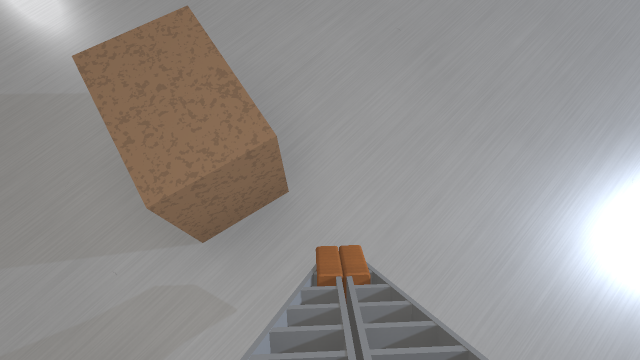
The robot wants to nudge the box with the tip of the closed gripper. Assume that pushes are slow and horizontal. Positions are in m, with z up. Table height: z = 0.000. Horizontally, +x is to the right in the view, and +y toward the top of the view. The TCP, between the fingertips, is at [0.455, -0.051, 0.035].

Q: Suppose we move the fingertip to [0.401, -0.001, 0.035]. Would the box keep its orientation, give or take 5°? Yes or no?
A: Yes

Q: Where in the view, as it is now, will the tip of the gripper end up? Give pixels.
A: [217, 151]

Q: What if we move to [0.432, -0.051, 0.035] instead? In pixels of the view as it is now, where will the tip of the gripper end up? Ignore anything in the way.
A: [280, 265]

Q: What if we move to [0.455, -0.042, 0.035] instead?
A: [338, 242]

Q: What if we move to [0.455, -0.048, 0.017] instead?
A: [336, 263]
